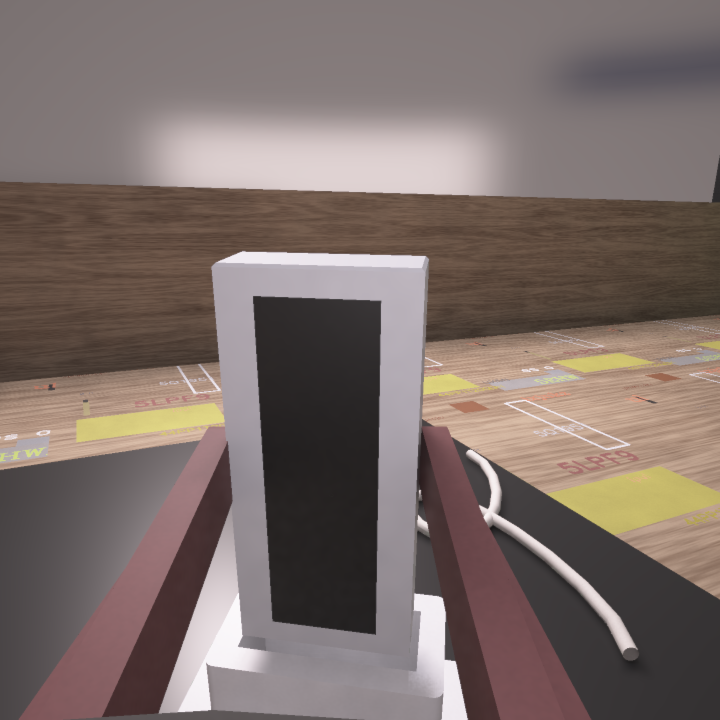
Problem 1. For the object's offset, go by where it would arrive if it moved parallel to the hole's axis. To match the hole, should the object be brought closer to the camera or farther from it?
Farther
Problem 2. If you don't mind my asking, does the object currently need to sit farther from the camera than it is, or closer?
farther
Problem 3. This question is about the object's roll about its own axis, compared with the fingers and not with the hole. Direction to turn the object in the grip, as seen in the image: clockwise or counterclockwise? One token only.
counterclockwise
